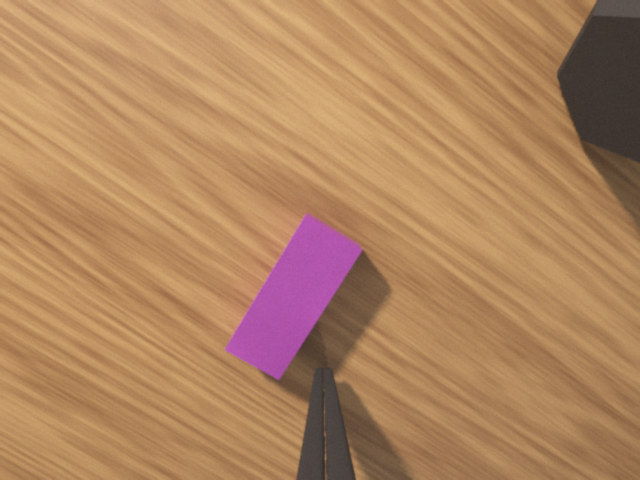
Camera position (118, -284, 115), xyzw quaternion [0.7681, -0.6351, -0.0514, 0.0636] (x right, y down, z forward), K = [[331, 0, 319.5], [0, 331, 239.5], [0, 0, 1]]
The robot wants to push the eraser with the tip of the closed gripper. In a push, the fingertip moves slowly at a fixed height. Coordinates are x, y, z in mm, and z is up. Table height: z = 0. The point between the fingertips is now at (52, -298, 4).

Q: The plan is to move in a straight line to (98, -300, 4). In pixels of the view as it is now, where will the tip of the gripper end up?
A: (353, 254)

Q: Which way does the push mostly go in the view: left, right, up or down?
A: up

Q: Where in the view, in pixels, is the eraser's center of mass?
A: (293, 295)

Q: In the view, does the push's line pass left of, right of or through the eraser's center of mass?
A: Right of it

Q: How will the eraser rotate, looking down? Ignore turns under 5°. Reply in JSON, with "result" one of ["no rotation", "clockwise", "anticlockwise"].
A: {"result": "anticlockwise"}

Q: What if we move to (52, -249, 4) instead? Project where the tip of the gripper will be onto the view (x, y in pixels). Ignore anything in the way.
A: (189, 350)
